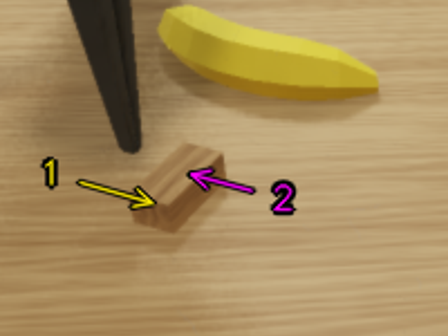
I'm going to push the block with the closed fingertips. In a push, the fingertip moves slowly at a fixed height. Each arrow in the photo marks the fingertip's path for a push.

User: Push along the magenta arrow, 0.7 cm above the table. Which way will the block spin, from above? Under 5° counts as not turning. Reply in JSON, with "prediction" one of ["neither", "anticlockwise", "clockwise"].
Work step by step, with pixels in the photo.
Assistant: The push goes from (252, 190) to (191, 174).
In the photo, it goes mostly left.
The center of mass is at (179, 186).
The push's line passes above the center of mass.
Pushing left, above the center of mass, turns it counterclockwise.
Answer: {"prediction": "anticlockwise"}
